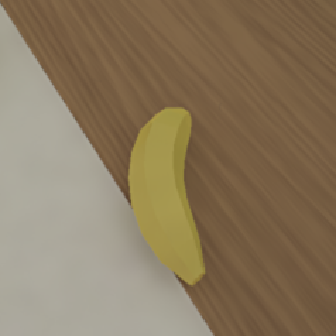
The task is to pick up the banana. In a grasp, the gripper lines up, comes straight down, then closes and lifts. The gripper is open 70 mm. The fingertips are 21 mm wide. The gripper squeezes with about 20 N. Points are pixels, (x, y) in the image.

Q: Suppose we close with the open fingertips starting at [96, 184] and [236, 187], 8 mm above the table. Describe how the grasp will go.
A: It's held firmly, and lifts cleanly.
